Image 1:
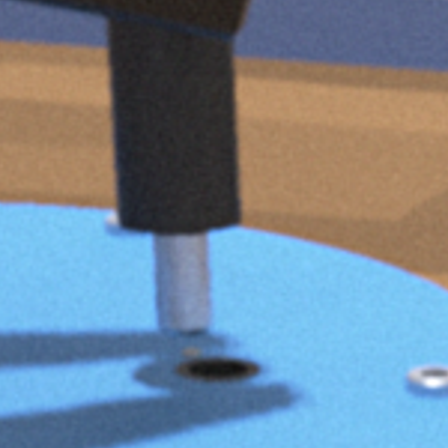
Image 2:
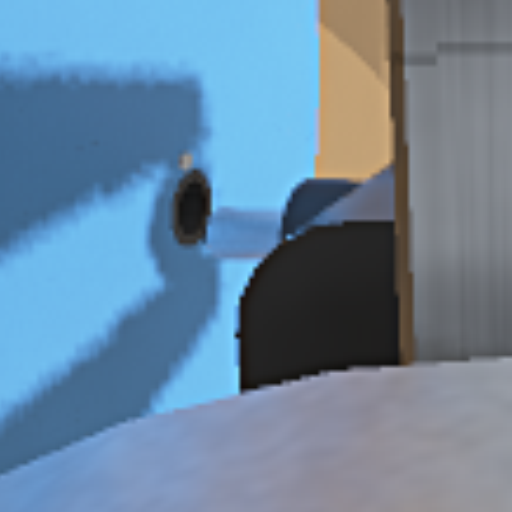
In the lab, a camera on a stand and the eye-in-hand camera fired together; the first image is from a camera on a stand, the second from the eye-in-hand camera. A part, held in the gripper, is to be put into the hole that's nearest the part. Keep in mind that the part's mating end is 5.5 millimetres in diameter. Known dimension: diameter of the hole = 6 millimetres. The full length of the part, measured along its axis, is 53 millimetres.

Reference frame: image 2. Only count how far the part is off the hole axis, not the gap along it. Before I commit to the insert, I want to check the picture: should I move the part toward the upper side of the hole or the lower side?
Move it toward the upper side in the picture.

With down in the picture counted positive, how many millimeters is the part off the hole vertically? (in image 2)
2.3 mm

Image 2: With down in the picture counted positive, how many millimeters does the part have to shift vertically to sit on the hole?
-2.3 mm

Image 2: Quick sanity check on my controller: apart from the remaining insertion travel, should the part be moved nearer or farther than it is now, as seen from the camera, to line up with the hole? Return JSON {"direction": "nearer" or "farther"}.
{"direction": "farther"}

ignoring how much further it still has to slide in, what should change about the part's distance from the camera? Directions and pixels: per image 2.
make it farther

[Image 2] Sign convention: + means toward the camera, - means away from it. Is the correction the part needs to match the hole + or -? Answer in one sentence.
The correction is -.
